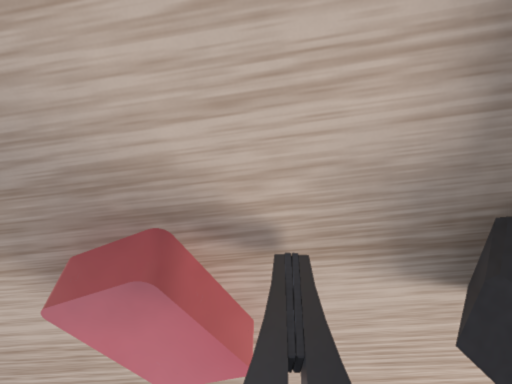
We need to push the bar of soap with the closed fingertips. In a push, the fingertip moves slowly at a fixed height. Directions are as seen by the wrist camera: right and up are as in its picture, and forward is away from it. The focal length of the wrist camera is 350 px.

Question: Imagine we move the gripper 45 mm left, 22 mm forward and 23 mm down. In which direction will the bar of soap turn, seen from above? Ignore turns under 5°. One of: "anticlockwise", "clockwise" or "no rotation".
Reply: no rotation
